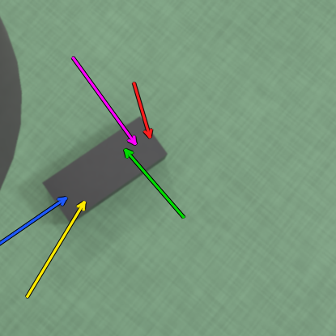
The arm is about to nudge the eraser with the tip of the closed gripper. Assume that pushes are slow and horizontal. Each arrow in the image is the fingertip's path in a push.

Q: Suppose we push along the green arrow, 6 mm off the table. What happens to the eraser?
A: It slides, and turns counterclockwise by about 35° (seen from above).
